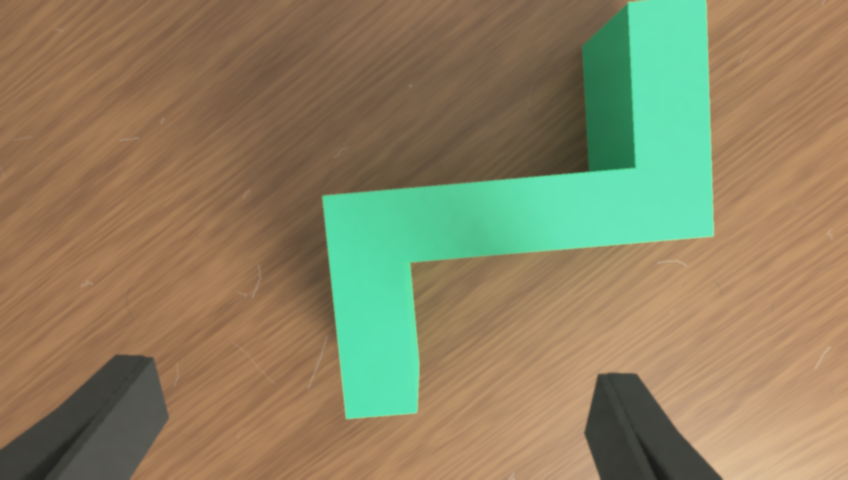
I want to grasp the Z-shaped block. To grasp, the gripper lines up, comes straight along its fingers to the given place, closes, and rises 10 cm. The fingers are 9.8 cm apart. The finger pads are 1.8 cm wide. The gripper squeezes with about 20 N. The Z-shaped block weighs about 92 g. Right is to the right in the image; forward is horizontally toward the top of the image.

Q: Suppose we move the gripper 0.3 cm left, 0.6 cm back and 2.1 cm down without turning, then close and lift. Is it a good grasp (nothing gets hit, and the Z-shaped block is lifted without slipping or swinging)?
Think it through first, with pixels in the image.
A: Open fingertips: [192, 377] and [551, 390]
Their height above the table: 2.3 cm
Way in: clear.
The fingers overlap it by 1.2 cm from their tips.
Width at the pads: 1.8 cm
Once gripped, the pads press on it head-on.
Weight: about 92 g
Center of mass: [506, 213]
The pads can hold that.
Answer: Yes.
